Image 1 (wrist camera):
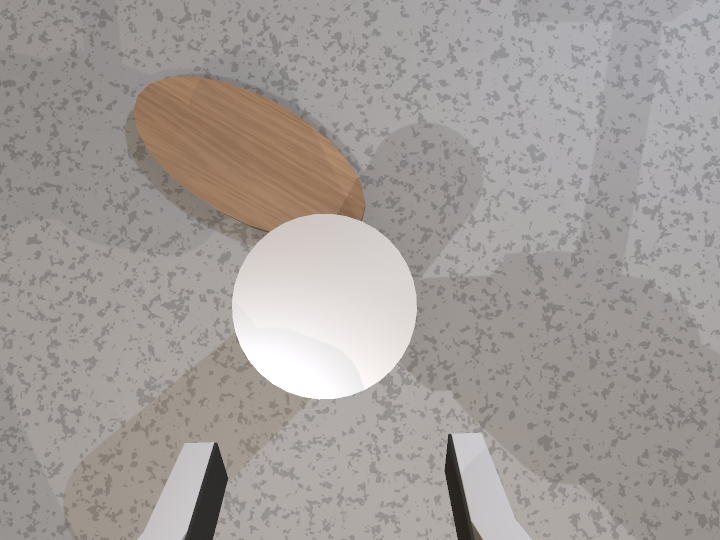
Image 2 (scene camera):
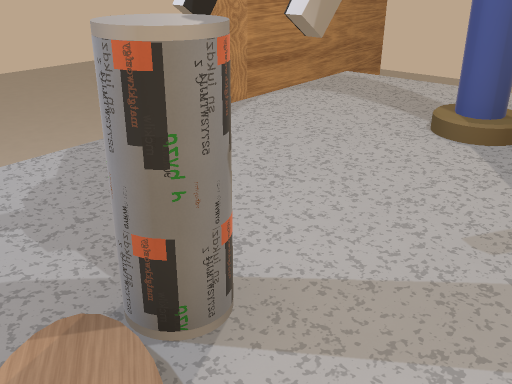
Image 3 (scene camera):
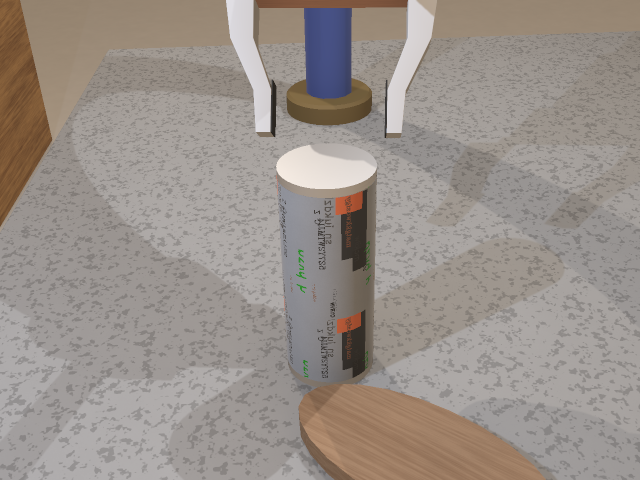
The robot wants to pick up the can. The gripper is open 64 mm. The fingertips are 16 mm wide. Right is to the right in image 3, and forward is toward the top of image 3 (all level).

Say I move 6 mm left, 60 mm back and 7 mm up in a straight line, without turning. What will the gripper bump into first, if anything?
Nothing
